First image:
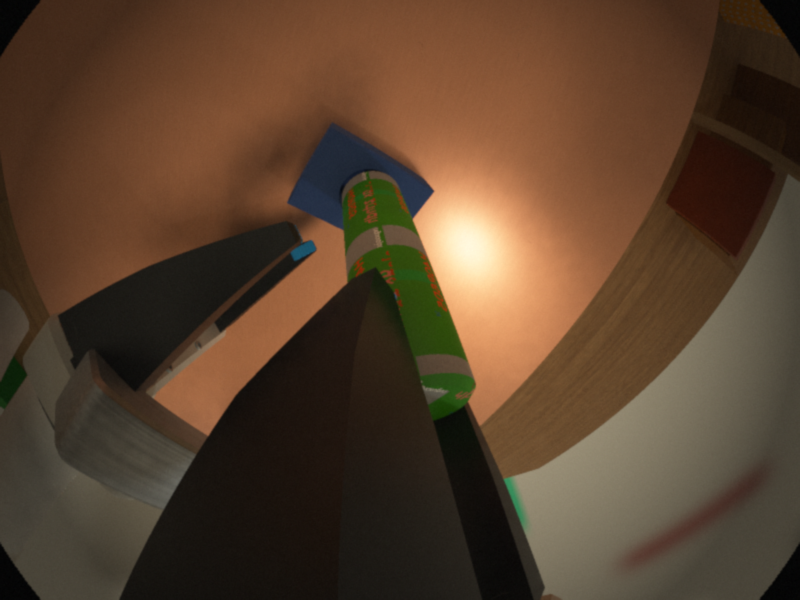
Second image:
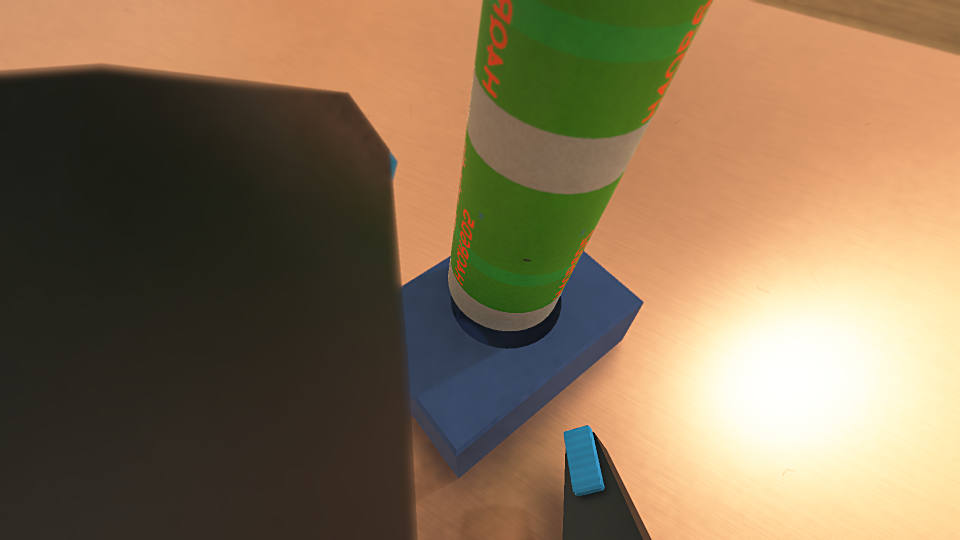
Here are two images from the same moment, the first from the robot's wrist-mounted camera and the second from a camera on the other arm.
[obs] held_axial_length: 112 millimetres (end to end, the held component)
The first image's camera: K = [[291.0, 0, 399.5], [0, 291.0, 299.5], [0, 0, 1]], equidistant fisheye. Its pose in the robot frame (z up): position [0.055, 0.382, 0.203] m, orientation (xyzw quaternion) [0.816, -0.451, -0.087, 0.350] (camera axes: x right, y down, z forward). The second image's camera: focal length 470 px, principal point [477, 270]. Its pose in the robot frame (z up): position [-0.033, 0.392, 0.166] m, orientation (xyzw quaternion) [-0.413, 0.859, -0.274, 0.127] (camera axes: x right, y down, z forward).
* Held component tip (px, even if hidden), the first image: [370, 196]
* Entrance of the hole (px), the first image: [367, 196]
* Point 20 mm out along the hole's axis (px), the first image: [371, 210]
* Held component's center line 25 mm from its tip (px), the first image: [376, 220]
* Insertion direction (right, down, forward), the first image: [-0.17, -0.65, 0.74]
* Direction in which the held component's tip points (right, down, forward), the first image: [-0.18, -0.73, 0.66]
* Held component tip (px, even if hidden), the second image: [502, 284]
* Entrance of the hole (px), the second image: [505, 298]
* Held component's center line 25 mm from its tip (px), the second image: [520, 227]
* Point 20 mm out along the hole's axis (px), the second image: [510, 255]
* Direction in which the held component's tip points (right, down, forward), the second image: [-0.12, 0.56, 0.82]
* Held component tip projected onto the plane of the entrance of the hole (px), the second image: [501, 293]
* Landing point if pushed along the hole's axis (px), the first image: [370, 193]
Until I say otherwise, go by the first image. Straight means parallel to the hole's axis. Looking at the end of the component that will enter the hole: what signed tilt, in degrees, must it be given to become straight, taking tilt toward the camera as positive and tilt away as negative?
-6.4°
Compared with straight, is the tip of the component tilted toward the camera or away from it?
The tip is tilted 6.4° toward the camera.
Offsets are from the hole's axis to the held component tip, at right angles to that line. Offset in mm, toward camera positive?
1.2 mm
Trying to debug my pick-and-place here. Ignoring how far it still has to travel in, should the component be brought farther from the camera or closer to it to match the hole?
Farther
